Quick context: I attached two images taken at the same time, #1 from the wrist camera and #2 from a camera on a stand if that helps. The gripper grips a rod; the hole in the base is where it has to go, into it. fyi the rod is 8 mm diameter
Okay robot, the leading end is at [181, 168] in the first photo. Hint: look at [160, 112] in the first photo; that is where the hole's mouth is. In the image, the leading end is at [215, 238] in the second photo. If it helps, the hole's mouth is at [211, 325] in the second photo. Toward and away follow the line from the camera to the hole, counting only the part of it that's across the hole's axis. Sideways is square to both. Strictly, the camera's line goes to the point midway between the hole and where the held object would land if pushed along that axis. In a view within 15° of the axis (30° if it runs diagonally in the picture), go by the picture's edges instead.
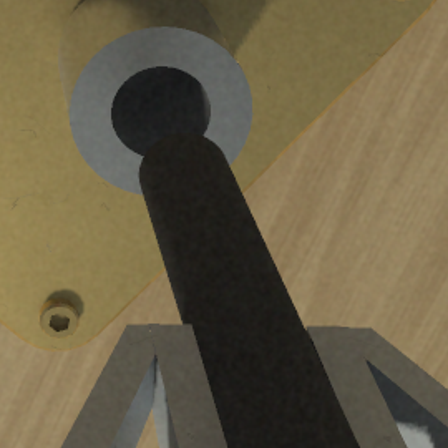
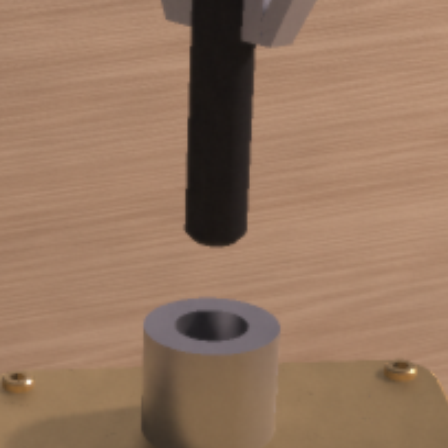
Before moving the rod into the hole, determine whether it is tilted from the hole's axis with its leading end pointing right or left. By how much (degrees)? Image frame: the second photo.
0.1° right
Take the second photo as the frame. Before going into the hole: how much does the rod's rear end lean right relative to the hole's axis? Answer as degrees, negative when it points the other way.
-0.1
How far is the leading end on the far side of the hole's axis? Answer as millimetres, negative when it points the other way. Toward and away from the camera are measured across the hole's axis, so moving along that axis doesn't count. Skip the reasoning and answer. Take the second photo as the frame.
0
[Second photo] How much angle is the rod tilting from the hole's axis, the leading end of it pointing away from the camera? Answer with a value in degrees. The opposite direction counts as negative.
-0.1
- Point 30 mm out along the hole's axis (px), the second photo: [220, 109]
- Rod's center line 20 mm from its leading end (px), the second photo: [221, 90]
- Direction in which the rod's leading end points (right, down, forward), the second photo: [0.01, 0.87, 0.49]
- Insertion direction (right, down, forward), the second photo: [0.01, 0.87, 0.49]
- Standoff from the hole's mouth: 12 mm
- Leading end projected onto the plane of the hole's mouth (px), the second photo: [211, 325]
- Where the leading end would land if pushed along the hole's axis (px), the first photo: [160, 113]
